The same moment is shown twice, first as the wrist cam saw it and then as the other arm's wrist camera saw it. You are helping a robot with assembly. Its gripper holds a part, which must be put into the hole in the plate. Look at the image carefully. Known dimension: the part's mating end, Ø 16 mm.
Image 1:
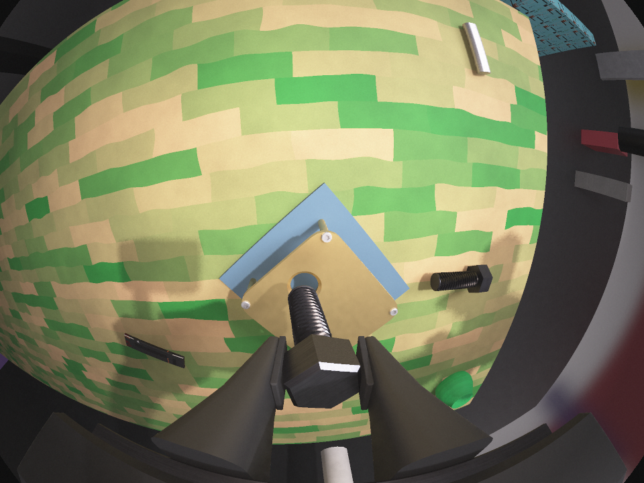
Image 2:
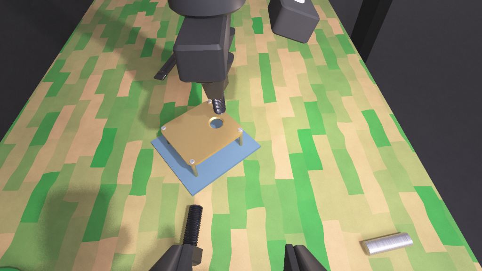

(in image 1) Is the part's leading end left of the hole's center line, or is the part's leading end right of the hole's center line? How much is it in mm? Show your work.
Tip at (302, 297), hole at (304, 286)
Gap along the axis ≈ 22.5 mm
Pushed straight in, it lands at (301, 277)
Its miss has a component of 2.2 px left
Scale that way ≈ 1.64 px/mm
Offset = 2.2 / 1.64 = 1.3 mm
So: Left, 1.3 mm
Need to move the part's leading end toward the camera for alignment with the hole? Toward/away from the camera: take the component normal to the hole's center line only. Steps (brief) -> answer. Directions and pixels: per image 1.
Image 1: tip at (302, 297), hole at (304, 286)
Image 2: tip at (219, 109), hole at (216, 122)
Let g be the gap along the axis, d the offset away from image 1's camera, and s the offset to the right in image 1
s ≈ -1.3 mm
In image 1 it looks 5.7 mm out along the axis: 0.51 g + 0.86 d + 0.01 s = 5.7
In image 2 it looks 15.1 mm out along the axis: 0.66 g + 0.12 d - 0.74 s = 15.1
Solving: g = 22.7 mm, d = -6.8 mm
So: No
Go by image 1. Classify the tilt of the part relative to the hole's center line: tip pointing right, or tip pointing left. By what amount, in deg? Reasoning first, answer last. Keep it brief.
Tip at (302, 297)
50 mm back along its center line: (321, 371)
If it were straight, that would be at (307, 372)
The difference has a component of 14.1 px right
At about 2.83 px/mm, that's 14.1 / 2.83 = 5.0 mm
Its tail end leans asin(5.0 / 50) = 6° that way, so its tip points left
So: Left, 6°
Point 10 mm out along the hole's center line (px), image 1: (305, 295)
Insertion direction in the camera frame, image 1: [-0.10, -0.34, 0.94]
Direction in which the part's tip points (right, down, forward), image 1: [-0.19, -0.33, 0.92]
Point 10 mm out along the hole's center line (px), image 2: (215, 117)
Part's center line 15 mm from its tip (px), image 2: (218, 102)
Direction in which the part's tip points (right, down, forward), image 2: [0.04, 0.53, 0.85]
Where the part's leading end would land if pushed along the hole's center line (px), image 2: (221, 121)
